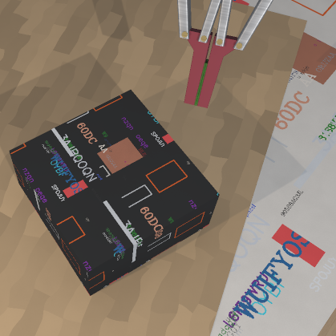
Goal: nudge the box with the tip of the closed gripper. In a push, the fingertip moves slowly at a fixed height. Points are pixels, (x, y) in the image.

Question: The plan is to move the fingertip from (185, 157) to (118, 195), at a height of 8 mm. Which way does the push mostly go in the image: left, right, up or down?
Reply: left

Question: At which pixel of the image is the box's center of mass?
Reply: (111, 188)

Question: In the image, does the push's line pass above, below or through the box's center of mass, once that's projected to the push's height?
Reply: Through it

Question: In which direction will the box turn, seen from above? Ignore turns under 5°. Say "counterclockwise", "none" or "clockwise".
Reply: none
